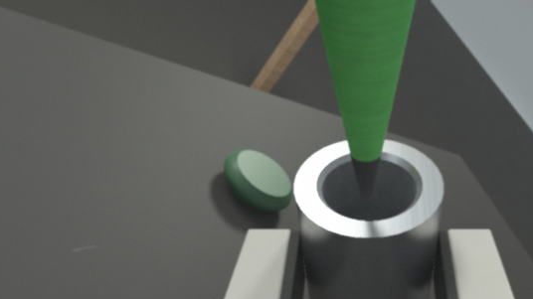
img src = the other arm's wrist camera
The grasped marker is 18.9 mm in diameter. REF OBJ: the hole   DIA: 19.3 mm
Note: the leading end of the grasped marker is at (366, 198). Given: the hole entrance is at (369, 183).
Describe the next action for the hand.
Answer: Shift the grasped marker 0.6 mm right and 7.6 mm to the far side. Then push it straight in.
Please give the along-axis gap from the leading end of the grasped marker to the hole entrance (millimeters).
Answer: 2.8 mm
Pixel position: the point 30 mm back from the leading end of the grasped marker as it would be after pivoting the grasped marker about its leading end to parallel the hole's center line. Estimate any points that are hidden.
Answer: (365, 48)
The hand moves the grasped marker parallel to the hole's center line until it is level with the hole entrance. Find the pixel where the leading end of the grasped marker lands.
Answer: (366, 209)
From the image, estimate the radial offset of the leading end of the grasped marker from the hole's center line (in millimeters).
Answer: 7.6 mm
